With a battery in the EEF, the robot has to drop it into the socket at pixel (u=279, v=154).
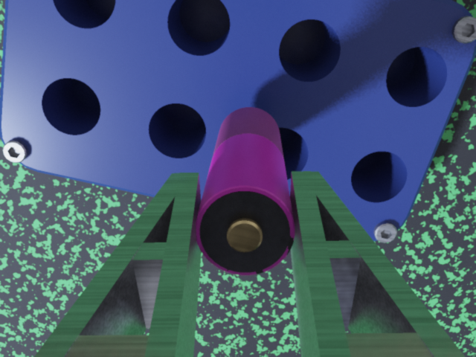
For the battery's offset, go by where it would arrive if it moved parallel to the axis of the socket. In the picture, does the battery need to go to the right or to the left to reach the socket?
It needs to go to the right.

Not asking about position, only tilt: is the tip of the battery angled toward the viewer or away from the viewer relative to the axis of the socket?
away

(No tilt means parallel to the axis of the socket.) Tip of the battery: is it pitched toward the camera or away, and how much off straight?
Away, 2°

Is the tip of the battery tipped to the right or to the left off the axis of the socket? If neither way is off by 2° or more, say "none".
none

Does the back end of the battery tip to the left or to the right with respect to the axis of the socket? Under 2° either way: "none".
none

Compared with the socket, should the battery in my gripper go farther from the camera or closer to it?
It should go farther from the camera.

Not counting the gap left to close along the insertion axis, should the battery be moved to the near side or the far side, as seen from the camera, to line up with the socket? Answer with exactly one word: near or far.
far

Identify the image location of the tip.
(249, 136)

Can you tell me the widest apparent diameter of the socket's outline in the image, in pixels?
57

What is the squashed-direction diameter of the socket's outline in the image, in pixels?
53

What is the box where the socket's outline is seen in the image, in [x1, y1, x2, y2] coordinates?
[251, 127, 308, 180]

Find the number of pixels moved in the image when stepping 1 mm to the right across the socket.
3.9

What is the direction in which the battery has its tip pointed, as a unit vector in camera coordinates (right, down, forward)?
[0.03, -0.35, 0.94]

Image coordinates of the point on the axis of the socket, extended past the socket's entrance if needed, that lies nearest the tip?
(282, 169)

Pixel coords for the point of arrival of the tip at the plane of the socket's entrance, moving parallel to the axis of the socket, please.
(248, 124)

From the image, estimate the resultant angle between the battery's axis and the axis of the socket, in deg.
3
